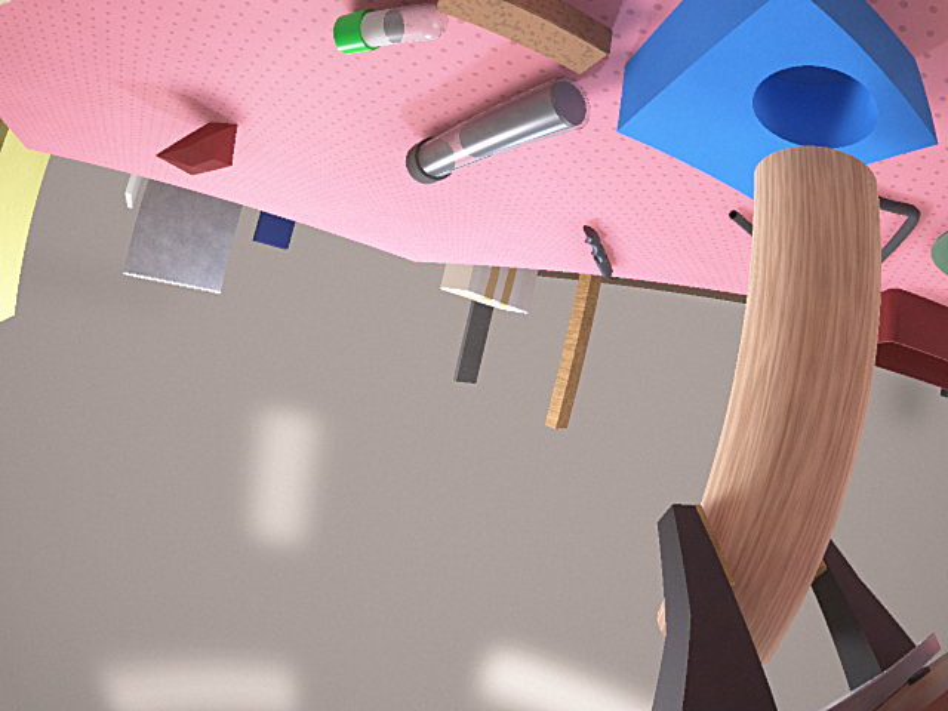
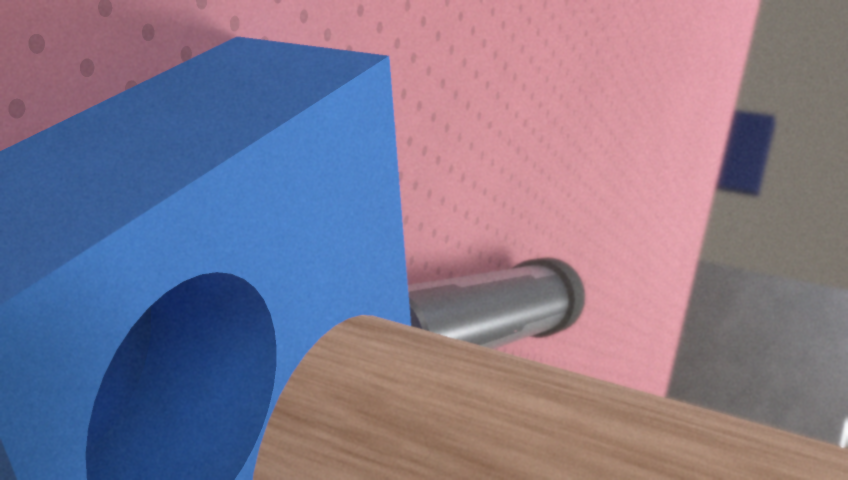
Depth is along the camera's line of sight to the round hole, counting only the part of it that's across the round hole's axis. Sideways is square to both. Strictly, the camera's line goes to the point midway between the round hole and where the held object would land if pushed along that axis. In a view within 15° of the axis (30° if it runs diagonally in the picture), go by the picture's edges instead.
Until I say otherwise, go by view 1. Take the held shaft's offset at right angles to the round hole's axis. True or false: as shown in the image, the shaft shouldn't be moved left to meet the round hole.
True
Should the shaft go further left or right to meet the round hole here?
right
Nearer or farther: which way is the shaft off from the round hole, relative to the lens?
Farther
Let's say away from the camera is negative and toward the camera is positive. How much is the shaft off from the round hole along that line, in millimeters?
-1 mm
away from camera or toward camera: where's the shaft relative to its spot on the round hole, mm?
away from camera, 1 mm
